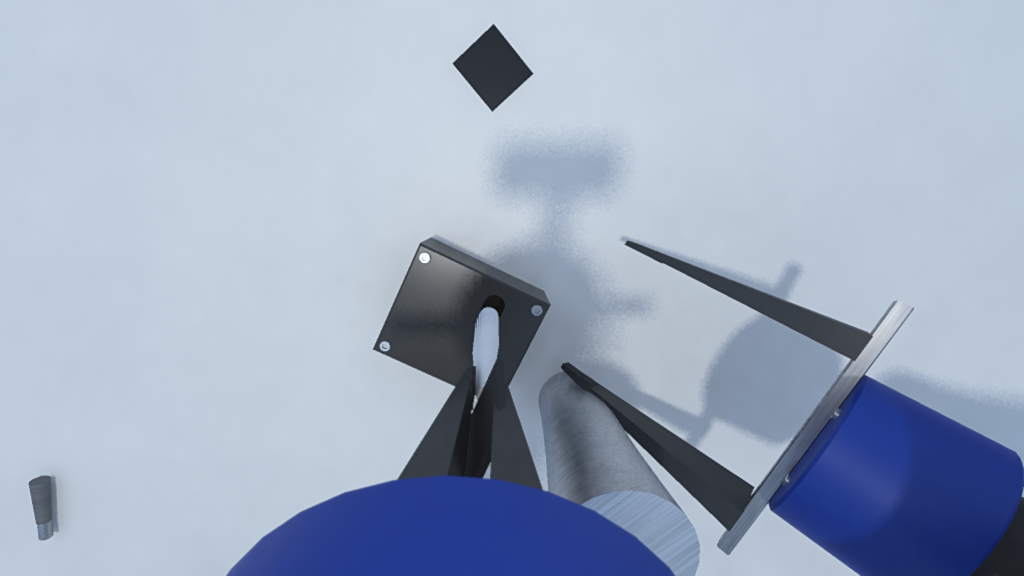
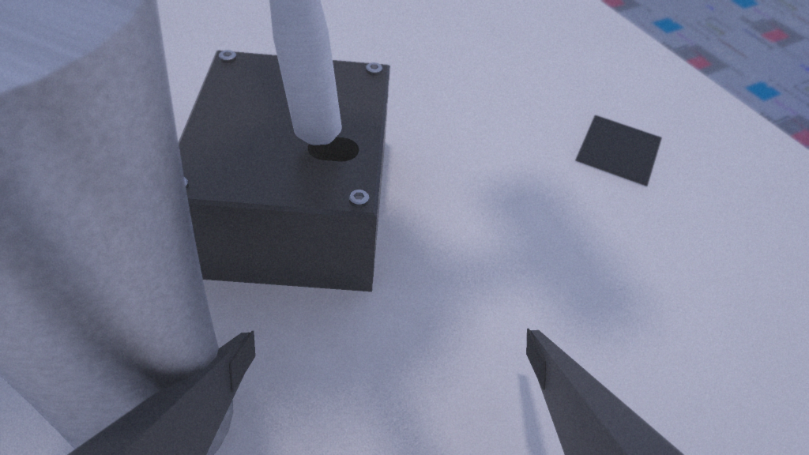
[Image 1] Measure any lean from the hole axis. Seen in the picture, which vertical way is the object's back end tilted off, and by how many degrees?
Down, 6°
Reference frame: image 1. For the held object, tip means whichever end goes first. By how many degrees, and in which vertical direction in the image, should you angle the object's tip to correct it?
6° down
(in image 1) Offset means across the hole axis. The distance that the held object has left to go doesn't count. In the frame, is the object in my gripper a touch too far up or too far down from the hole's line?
down
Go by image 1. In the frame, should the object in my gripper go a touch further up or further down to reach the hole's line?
up
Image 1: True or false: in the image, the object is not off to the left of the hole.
False
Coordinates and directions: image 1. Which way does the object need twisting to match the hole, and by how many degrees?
Clockwise, 3°
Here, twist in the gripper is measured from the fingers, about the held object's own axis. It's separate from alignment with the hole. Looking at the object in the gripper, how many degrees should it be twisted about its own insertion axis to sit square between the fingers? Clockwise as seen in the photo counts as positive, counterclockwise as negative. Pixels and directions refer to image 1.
-23°
